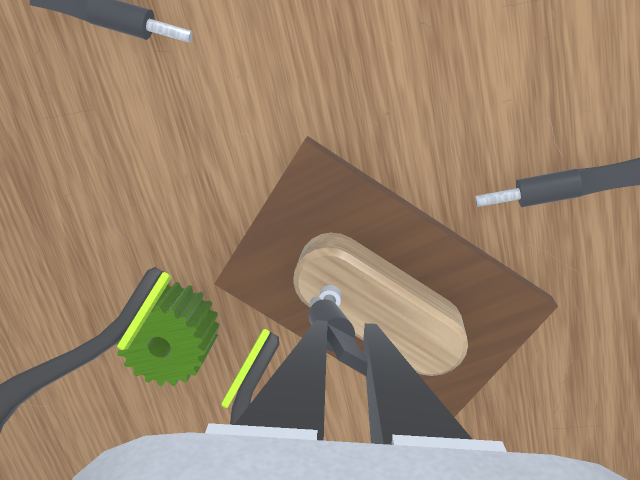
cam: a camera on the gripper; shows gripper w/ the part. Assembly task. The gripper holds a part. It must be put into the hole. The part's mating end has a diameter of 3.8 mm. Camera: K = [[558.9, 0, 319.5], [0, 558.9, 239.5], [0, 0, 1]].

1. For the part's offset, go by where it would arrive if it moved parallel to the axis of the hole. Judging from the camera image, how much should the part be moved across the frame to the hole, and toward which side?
4.2 mm toward the right
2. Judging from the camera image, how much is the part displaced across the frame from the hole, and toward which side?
4.2 mm toward the left
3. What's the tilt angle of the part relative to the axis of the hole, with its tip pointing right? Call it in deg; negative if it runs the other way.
-14
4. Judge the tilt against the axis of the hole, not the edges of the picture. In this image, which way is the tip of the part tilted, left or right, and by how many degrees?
Left, 14 degrees
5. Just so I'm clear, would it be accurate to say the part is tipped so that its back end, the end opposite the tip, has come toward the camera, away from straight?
Yes
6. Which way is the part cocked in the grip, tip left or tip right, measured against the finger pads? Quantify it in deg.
12° left
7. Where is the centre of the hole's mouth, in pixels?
(329, 300)
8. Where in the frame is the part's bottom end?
(315, 302)
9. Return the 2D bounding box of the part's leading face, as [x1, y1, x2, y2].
[309, 296, 321, 307]
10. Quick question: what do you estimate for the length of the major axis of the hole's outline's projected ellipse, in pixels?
13
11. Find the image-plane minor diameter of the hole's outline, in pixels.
11
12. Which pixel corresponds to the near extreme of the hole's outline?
(330, 295)
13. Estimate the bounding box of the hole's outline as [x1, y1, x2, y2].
[323, 294, 335, 306]
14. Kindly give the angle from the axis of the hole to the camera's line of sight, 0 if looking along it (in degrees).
27
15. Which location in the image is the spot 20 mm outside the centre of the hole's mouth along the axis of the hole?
(323, 331)
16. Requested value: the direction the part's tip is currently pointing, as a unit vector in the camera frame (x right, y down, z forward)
[-0.18, -0.16, 0.97]
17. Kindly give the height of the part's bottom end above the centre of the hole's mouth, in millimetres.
2.8
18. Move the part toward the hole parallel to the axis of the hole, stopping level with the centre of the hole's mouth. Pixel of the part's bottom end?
(316, 298)
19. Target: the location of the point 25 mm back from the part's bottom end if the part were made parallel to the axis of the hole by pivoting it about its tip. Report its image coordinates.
(305, 343)
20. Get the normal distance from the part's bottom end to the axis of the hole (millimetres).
4.2
